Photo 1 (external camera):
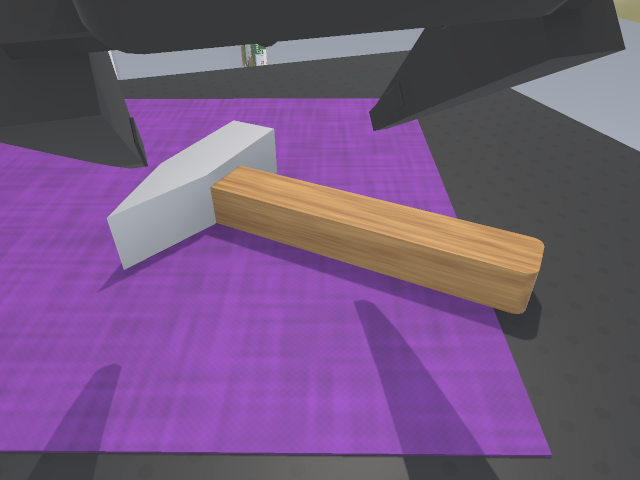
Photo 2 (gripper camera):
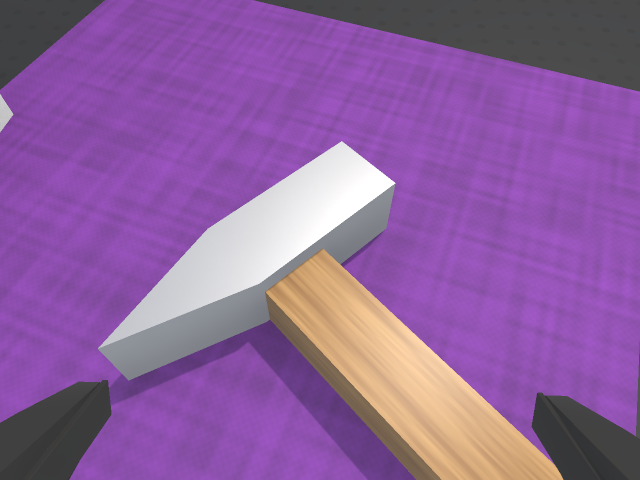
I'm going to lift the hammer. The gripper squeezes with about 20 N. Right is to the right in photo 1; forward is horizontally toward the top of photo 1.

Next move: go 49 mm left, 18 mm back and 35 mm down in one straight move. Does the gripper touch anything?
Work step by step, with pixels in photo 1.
Path of the gripper's tip: (265, 137) to (147, 237)
Height above the table: 67 mm to 33 mm
Nothing is in the way.
Answer: No
